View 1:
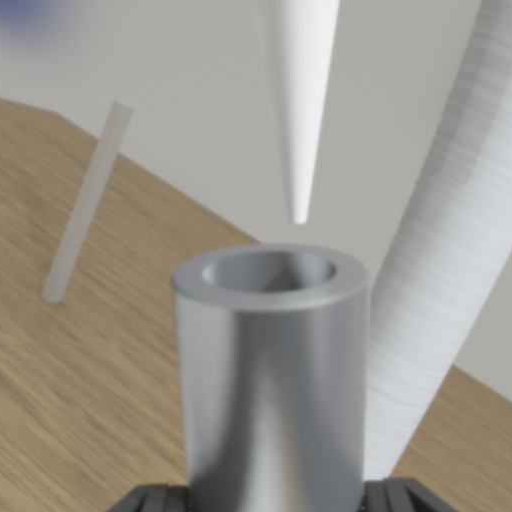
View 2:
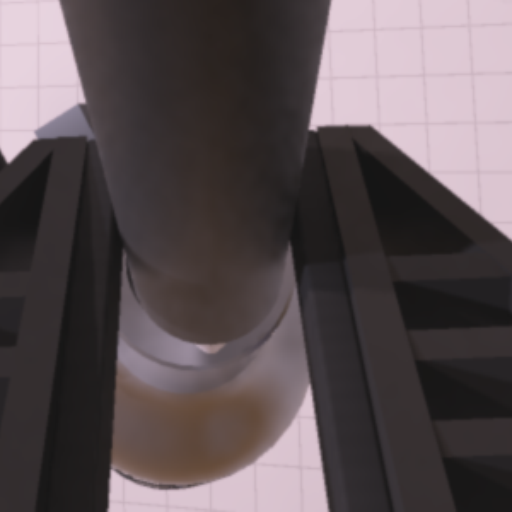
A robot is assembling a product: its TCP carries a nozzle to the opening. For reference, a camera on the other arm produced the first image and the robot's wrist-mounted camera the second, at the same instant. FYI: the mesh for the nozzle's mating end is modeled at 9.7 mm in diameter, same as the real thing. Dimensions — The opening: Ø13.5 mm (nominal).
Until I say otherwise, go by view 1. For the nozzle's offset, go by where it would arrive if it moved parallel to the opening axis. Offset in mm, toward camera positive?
-7.5 mm
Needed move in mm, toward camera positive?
7.5 mm
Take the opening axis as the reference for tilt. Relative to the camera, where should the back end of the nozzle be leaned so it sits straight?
Away from the camera
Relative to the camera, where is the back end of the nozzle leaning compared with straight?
Toward the camera
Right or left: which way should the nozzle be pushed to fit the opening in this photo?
It should be pushed to the left.
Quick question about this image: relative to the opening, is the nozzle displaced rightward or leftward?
It's displaced rightward.
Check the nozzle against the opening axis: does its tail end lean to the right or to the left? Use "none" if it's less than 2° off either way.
none
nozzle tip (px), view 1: x=296, y=220
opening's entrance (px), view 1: x=269, y=270
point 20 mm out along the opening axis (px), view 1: x=264, y=54
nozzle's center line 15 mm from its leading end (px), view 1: x=296, y=72
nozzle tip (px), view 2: x=210, y=342
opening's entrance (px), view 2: x=194, y=260
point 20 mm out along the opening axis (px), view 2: x=202, y=218
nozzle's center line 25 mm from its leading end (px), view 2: x=208, y=277
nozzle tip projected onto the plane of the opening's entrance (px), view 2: x=209, y=346
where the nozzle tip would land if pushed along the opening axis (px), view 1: x=296, y=248
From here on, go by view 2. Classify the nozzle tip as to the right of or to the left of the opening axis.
right
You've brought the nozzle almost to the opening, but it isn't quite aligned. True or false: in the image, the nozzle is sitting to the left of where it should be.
False
